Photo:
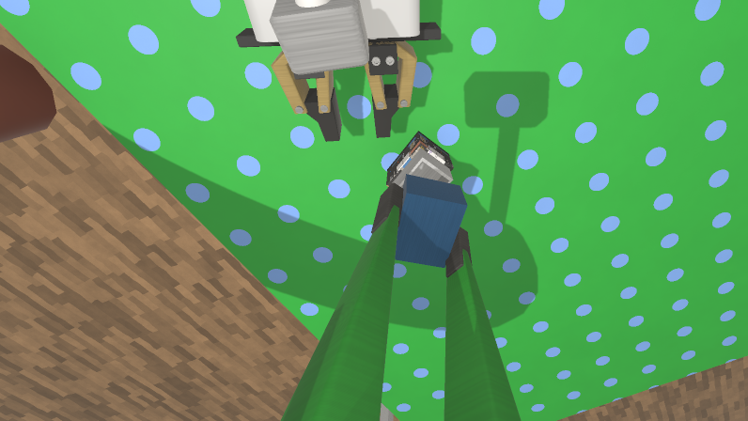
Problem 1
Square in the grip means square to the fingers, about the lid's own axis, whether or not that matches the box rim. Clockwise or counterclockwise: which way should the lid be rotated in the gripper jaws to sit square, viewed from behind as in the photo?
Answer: Clockwise
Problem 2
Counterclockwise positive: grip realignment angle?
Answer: -24°
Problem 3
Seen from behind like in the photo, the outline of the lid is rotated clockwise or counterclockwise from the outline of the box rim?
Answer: counterclockwise
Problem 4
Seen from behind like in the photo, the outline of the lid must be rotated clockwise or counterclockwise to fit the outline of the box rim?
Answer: clockwise
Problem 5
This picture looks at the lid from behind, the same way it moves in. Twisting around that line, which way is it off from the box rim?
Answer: Counterclockwise.
